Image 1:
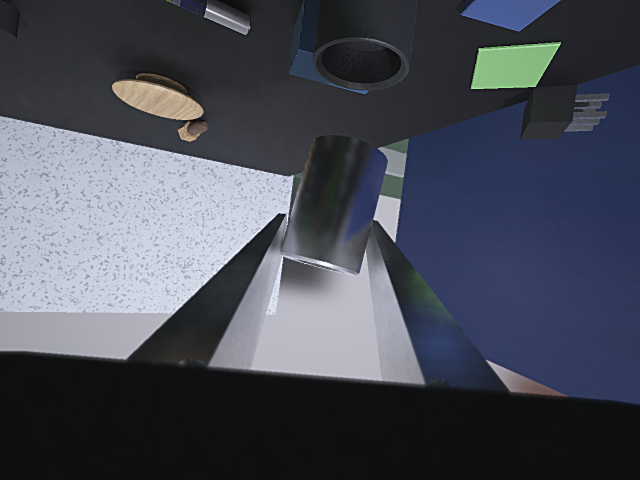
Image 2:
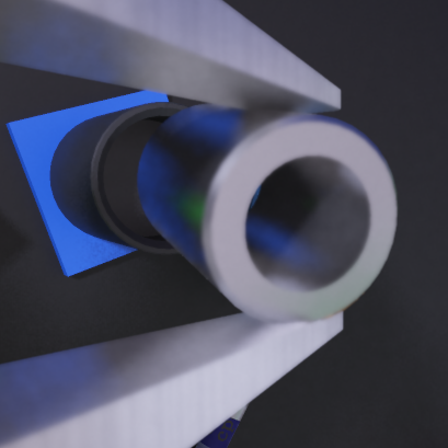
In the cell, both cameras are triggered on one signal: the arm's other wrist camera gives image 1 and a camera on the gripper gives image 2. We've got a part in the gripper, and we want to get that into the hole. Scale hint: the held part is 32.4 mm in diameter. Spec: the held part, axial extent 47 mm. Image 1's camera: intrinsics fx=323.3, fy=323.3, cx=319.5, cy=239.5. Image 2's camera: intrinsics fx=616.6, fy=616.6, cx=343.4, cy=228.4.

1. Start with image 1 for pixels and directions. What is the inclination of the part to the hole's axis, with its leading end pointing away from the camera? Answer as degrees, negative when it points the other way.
8.1
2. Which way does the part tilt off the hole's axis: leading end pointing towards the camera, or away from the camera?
away
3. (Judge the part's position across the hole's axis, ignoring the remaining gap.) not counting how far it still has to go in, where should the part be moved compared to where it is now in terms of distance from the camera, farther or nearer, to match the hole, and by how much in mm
farther, 5.1 mm
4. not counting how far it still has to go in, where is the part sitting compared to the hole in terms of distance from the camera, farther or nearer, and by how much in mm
nearer, 5.1 mm
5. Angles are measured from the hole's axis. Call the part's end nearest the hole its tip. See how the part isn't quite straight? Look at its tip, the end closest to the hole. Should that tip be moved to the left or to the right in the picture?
Left
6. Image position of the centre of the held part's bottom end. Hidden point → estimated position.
(348, 155)
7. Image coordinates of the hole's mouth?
(359, 68)
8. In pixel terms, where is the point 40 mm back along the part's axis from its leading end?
(323, 248)
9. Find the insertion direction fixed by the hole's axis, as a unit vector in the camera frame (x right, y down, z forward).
[0.13, -0.99, -0.01]
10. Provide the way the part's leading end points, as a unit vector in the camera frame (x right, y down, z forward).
[0.26, -0.96, 0.12]
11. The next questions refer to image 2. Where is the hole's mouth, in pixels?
(170, 178)
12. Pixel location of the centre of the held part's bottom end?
(215, 180)
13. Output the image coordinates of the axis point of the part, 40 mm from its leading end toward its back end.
(291, 215)
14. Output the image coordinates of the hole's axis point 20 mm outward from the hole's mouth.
(201, 179)
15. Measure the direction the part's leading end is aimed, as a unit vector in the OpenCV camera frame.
[-0.48, -0.21, 0.85]
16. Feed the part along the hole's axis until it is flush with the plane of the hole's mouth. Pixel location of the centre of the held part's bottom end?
(151, 178)
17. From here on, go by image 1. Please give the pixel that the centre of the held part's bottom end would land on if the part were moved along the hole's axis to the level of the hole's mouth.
(361, 62)
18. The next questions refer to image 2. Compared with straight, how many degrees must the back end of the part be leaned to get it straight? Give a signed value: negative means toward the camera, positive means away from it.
+7.9°
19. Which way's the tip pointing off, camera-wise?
Away from the camera.
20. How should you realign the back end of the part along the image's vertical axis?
Tilt it up
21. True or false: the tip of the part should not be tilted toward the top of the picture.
True
